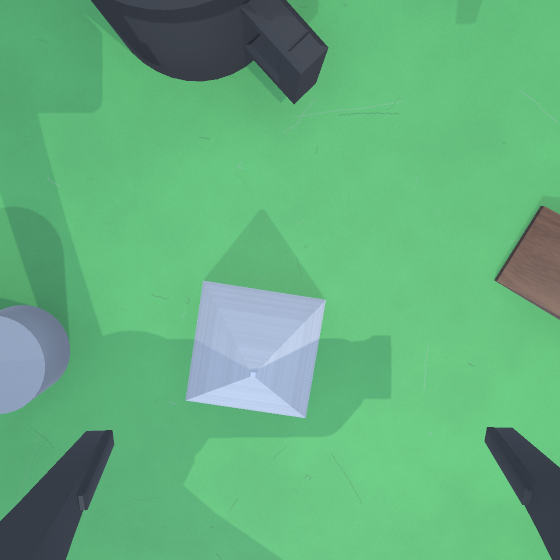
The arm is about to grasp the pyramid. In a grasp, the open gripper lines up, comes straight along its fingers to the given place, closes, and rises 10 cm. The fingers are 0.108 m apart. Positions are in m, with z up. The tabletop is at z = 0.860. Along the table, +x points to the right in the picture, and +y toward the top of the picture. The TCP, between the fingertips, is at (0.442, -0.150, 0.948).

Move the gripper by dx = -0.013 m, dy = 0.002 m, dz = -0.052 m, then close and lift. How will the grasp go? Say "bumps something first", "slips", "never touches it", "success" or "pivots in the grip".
slips

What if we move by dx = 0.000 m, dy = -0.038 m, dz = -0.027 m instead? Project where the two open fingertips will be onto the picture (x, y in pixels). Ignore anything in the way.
(139, 511) and (448, 507)

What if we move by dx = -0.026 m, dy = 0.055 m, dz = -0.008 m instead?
(27, 243) and (395, 244)

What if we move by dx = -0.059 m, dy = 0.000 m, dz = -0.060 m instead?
(6, 378) and (277, 376)

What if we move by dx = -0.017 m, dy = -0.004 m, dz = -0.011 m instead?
(68, 436) and (416, 433)

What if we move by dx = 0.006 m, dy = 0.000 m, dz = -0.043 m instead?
(164, 390) and (454, 388)

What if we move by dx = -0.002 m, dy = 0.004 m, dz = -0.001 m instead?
(107, 420) and (477, 417)
